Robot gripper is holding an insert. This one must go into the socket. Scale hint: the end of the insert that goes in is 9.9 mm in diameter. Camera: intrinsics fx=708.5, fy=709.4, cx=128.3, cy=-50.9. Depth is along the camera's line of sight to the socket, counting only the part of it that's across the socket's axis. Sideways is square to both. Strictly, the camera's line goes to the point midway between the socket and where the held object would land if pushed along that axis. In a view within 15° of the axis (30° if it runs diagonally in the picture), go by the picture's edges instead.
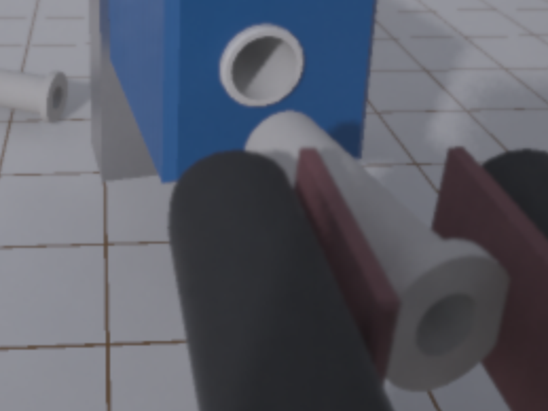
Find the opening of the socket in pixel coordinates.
(264, 68)
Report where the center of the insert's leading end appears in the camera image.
(281, 149)
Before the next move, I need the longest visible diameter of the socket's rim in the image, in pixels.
70 px
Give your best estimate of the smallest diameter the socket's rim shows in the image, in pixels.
59 px
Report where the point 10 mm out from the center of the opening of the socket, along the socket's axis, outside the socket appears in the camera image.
(292, 100)
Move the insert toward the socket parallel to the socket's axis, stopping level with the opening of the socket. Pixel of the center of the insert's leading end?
(228, 77)
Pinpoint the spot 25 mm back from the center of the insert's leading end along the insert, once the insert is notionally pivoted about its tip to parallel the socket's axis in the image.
(399, 305)
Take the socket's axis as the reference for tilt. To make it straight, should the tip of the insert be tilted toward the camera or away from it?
The tip should be tilted 3° away from the camera.
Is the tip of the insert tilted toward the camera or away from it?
toward
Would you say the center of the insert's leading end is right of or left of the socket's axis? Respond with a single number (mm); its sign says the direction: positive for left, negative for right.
+4.9
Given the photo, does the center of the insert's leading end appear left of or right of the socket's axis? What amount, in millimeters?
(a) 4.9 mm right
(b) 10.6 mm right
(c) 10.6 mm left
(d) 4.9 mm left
d
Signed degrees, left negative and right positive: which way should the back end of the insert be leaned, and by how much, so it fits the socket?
-4°
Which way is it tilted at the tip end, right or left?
left
